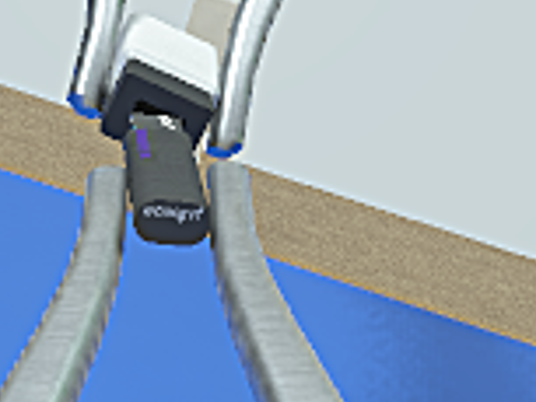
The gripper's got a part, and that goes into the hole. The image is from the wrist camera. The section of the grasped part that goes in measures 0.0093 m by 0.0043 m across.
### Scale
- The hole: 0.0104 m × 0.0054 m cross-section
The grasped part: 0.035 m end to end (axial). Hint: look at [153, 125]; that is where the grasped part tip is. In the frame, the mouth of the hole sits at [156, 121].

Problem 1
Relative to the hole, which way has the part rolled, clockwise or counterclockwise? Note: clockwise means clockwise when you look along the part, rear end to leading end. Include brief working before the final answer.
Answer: Across its leading end, its midline runs from [130, 123] to [176, 128]
Matched to the hole, that would run from [132, 117] to [174, 134]
So it's rolled about 16° counterclockwise
Answer: counterclockwise
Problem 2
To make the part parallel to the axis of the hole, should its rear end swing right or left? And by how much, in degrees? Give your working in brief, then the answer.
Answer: Leading end at [153, 125]
30 mm back along its center line: [169, 206]
If it were straight, that would be at [148, 194]
The difference has a component of 21.7 px right
At about 6.27 px/mm, that's 21.7 / 6.27 = 3.5 mm
Its rear end leans asin(3.5 / 30) = 7° that way, so its leading end points left
Answer: left, 7 degrees
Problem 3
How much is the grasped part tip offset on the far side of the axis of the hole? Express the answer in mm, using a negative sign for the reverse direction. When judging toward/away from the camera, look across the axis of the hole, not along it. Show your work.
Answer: Leading end at [153, 125], hole at [156, 121]
Gap along the axis ≈ 7.7 mm
Pushed straight in, it lands at [154, 111]
Its miss has a component of 10.7 px towards the camera
Scale that way ≈ 5.04 px/mm
Offset = 10.7 / 5.04 = 2.1 mm
Answer: -2.1
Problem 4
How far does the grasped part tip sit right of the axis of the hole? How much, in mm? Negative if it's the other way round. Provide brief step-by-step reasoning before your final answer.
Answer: Leading end at [153, 125], hole at [156, 121]
Gap along the axis ≈ 7.7 mm
Pushed straight in, it lands at [154, 111]
Its miss has a component of 2.1 px left
Scale that way ≈ 5.3 px/mm
Offset = 2.1 / 5.3 = 0.4 mm
Answer: -0.4
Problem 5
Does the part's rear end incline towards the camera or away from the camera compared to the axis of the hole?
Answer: away
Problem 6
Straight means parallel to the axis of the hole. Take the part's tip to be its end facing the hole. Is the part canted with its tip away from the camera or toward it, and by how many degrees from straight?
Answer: Tip toward the camera, 4°
